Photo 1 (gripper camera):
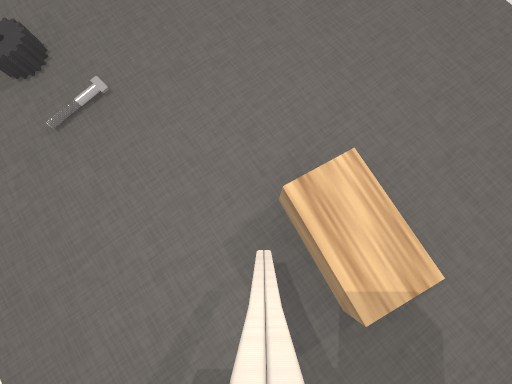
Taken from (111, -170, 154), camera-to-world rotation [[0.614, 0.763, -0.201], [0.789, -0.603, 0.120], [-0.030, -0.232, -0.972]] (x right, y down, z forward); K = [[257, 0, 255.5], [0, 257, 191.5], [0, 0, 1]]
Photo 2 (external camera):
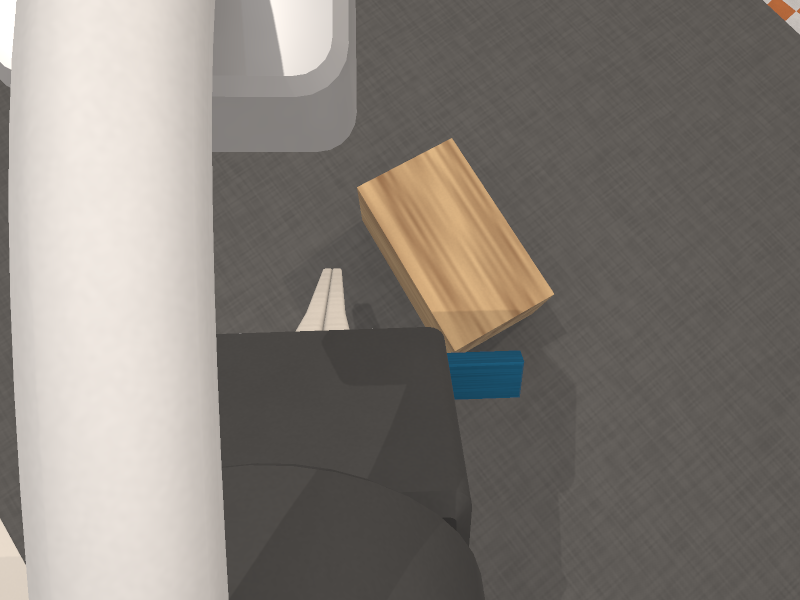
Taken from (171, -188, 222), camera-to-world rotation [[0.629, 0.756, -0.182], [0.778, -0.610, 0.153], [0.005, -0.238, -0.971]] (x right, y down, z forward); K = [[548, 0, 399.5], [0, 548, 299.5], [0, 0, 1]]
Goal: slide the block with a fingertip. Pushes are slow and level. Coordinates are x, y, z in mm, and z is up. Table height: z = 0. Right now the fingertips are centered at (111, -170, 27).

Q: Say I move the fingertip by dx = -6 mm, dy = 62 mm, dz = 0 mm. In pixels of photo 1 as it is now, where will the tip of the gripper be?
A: (350, 167)

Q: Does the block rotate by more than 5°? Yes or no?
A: Yes
